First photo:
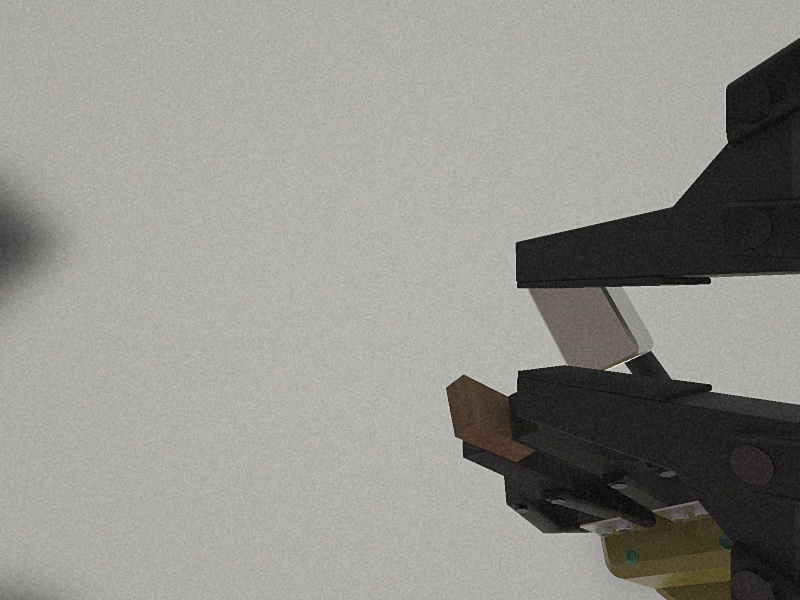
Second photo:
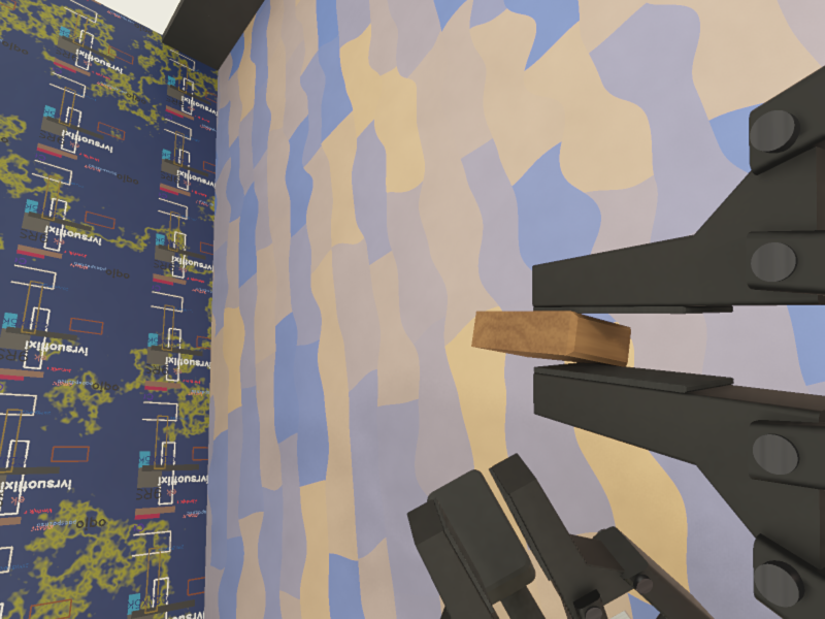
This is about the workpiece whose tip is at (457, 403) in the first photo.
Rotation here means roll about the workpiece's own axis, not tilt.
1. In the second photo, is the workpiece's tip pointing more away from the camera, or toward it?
Away

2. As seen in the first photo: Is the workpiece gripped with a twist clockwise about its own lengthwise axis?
No

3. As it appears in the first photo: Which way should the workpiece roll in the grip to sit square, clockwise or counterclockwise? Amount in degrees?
Clockwise, 11 deg

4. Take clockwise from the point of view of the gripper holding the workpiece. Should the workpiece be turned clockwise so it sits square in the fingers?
No

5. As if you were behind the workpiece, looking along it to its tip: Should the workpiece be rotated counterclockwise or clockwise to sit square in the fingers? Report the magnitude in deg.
Counterclockwise, 11 deg
